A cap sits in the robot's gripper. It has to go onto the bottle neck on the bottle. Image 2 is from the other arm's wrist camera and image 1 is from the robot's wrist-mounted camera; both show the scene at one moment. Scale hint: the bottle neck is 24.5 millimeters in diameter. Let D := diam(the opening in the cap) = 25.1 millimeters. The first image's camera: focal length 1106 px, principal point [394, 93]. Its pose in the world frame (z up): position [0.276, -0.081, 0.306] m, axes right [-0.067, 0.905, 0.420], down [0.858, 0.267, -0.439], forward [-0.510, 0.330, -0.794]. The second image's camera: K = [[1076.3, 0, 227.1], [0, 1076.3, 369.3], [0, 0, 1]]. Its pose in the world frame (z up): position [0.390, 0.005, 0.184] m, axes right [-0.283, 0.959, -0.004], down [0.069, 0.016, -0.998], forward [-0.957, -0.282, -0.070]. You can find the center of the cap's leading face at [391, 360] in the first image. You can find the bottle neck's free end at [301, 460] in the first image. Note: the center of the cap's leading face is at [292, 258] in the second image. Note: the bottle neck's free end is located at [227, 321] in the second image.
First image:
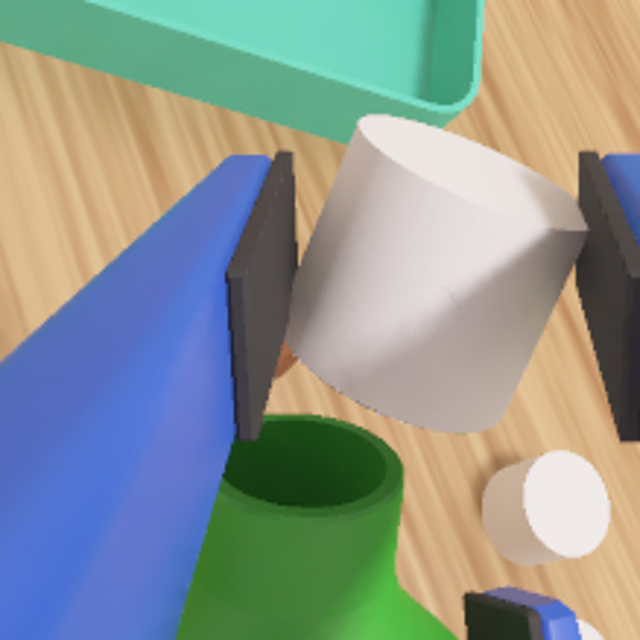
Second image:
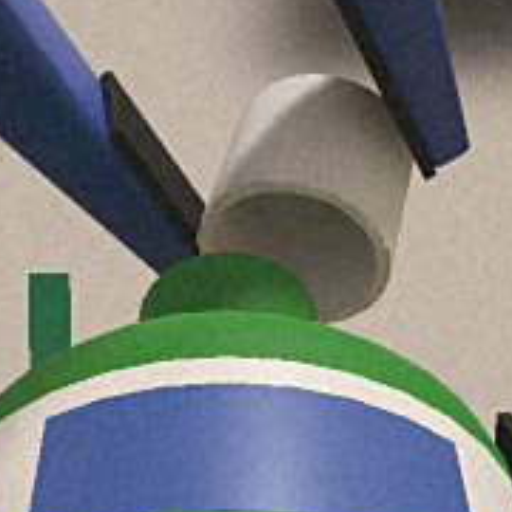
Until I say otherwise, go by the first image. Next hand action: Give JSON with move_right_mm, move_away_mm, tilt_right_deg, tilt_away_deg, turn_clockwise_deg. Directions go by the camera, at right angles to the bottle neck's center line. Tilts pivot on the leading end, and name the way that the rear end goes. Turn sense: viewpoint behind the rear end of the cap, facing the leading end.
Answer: {"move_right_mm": -9.2, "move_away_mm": -2.7, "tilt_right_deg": -16, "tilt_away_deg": 1, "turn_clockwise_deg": 0}

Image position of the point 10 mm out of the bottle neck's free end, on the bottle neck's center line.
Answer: [309, 380]

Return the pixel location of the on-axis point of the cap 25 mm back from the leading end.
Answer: [475, 169]

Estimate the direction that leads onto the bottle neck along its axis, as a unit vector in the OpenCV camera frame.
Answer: [-0.11, 0.98, 0.18]

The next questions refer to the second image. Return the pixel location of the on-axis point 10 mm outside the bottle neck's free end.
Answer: [227, 278]

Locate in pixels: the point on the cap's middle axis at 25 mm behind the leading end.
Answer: [323, 151]

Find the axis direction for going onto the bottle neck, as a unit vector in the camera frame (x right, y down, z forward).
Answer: [0.00, 0.67, -0.74]

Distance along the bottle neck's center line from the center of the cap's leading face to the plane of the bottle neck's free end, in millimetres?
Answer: 12 mm

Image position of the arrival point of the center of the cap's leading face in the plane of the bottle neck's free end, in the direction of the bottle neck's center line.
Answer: [296, 311]

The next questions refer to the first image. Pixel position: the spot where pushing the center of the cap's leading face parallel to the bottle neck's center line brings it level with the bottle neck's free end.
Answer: [380, 457]

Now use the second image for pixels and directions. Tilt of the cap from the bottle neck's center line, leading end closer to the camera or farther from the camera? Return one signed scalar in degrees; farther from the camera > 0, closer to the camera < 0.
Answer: 8

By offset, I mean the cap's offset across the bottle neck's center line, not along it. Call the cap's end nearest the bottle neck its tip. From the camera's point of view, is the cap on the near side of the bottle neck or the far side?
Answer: The near side.
